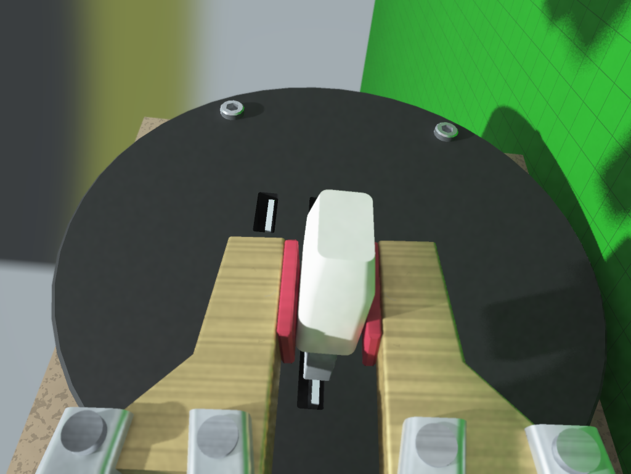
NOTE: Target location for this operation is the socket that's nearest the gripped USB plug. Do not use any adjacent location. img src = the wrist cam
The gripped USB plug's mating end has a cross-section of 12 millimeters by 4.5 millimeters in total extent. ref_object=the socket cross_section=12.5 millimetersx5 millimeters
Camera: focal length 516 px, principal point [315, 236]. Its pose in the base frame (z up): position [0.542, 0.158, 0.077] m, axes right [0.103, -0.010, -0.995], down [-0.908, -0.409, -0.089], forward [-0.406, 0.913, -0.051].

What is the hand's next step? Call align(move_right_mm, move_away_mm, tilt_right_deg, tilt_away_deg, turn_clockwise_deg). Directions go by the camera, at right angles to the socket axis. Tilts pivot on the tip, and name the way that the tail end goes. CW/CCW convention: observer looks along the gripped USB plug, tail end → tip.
align(0.0, -0.2, 0, 0, 0)
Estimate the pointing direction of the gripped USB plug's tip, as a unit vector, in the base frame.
[-0.89, 0.46, 0.00]
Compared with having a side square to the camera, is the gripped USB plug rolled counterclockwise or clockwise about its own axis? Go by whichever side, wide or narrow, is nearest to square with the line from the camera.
counterclockwise
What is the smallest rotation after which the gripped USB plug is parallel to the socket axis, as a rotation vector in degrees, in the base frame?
[0, 0, 0]
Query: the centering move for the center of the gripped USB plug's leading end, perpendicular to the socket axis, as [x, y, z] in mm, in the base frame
[-0.1, -0.2, 0.0]
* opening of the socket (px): [311, 376]
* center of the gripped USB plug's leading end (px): [318, 347]
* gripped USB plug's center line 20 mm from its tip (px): [332, 284]
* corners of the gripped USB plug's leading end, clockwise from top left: [306, 315], [331, 317], [330, 381], [303, 379]
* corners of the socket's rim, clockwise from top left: [300, 345], [325, 347], [324, 410], [296, 408]
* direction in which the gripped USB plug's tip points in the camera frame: [-0.10, 0.62, 0.78]
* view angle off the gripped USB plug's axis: 27 degrees
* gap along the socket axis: 11.9 mm
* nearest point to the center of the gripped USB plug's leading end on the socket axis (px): [318, 348]
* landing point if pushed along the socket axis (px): [311, 375]
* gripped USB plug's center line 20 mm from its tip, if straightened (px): [332, 283]
